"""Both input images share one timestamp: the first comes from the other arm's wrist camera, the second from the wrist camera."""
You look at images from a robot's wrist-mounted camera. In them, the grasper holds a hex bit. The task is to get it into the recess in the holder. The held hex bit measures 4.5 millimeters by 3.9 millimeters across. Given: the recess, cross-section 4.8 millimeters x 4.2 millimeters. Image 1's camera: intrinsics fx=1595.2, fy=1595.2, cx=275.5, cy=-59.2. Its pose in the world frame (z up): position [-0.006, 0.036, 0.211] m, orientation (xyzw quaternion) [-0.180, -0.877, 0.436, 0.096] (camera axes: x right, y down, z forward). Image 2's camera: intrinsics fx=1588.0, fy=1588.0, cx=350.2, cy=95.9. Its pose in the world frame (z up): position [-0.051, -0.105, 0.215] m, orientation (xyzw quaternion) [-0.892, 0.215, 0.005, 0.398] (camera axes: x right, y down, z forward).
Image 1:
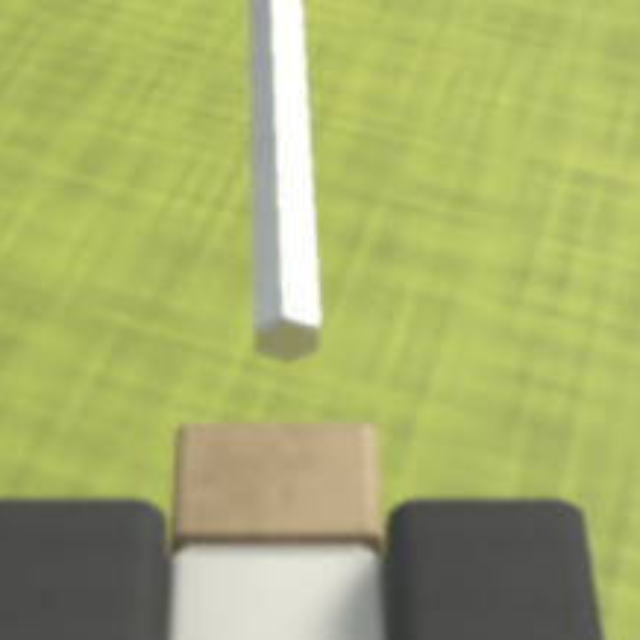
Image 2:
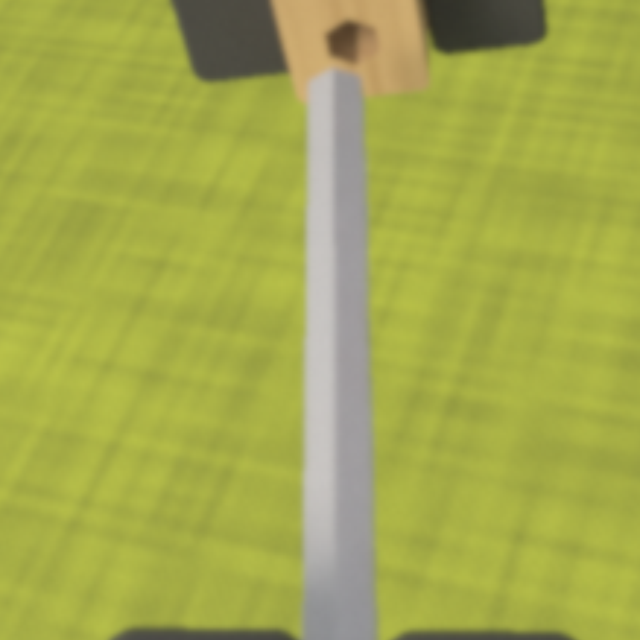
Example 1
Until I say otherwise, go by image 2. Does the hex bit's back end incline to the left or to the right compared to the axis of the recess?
Right

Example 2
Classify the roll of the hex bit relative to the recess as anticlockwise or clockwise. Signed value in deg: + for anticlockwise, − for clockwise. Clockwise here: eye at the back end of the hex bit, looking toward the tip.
-3

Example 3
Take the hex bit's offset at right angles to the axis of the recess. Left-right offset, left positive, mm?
1 mm

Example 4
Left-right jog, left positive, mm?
-1 mm

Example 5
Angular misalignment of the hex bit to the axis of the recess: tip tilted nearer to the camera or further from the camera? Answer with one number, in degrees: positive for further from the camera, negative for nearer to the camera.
-3

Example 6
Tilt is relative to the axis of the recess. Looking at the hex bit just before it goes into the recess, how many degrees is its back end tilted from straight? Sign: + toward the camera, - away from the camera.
-3°

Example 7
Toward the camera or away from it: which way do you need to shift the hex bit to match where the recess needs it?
Away

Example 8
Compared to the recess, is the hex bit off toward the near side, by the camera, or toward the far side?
Toward the near side, 2 mm.
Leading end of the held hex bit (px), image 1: [286, 342]
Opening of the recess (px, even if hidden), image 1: [275, 481]
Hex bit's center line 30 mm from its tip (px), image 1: [274, 21]
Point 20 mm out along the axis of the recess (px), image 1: [275, 210]
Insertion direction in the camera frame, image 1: [0.00, 0.64, -0.77]
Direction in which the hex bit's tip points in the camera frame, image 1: [0.03, 0.60, -0.80]
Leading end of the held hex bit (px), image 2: [336, 87]
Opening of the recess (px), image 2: [352, 42]
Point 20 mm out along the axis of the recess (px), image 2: [346, 222]
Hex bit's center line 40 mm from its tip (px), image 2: [340, 571]
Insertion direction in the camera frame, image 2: [0.02, -0.66, 0.75]
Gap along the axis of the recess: 8 mm
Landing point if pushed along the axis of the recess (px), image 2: [339, 21]
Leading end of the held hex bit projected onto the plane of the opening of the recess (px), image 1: [287, 459]
